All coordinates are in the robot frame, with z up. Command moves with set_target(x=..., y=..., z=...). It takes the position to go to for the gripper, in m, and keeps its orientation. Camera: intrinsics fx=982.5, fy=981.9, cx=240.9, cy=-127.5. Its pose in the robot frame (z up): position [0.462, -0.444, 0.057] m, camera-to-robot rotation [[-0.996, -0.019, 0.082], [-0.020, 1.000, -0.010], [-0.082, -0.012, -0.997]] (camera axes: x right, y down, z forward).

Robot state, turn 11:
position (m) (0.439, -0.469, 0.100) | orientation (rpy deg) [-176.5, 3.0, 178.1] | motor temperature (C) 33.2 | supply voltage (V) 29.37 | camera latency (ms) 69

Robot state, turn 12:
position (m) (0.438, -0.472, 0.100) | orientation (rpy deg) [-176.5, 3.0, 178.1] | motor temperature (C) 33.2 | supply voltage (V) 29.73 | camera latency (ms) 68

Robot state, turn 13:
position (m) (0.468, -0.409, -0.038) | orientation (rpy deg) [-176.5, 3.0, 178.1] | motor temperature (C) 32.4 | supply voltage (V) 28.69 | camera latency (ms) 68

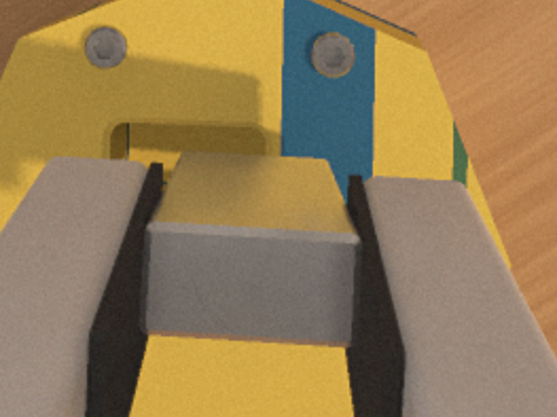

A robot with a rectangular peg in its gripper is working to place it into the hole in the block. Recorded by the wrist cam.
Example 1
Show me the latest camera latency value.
68 ms
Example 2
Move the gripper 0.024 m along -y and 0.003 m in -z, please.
set_target(x=0.468, y=-0.433, z=-0.041)
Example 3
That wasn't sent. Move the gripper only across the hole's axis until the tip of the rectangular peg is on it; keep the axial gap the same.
set_target(x=0.477, y=-0.409, z=-0.038)
